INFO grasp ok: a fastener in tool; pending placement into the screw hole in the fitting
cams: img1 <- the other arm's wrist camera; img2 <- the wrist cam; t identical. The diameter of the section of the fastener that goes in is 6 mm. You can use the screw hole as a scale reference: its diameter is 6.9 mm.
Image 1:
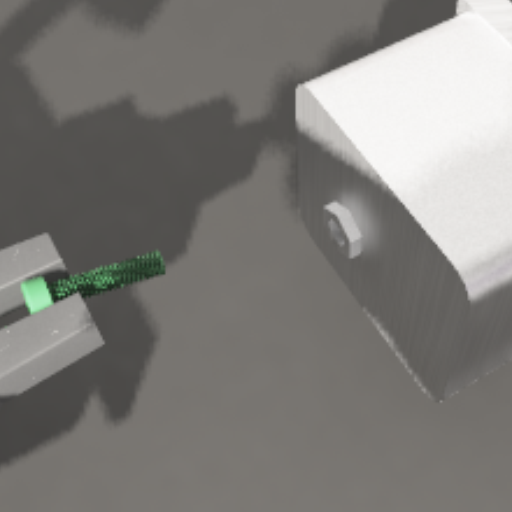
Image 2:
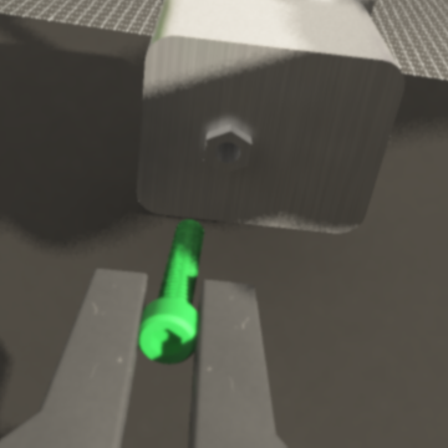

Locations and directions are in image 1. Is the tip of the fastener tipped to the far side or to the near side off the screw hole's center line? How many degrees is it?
6 deg to the far side
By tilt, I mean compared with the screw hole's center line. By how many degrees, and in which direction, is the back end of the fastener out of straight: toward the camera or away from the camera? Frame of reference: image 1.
6°, toward the camera
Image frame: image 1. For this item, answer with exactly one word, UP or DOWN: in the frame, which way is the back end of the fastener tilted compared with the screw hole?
UP
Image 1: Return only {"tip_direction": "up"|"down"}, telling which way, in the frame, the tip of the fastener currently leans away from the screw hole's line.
{"tip_direction": "down"}
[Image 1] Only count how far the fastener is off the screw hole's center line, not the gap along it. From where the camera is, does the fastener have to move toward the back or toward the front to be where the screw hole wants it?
back
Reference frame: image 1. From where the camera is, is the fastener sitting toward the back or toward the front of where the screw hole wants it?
front
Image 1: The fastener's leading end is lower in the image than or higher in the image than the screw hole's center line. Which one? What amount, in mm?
12.1 mm higher
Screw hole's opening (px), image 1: x=336, y=233
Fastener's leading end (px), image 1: x=161, y=262
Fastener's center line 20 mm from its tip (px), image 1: x=73, y=288
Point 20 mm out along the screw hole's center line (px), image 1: x=266, y=268
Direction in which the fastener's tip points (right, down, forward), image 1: [0.88, -0.30, 0.38]
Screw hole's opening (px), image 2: x=227, y=152
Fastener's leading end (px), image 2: x=189, y=231
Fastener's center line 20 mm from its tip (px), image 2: x=175, y=298
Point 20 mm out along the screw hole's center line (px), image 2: x=226, y=200
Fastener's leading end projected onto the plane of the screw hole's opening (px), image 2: x=200, y=120
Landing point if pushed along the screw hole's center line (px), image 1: x=318, y=186
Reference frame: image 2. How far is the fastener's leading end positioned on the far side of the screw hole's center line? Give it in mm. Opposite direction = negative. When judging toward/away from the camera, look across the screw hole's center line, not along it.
-9.9
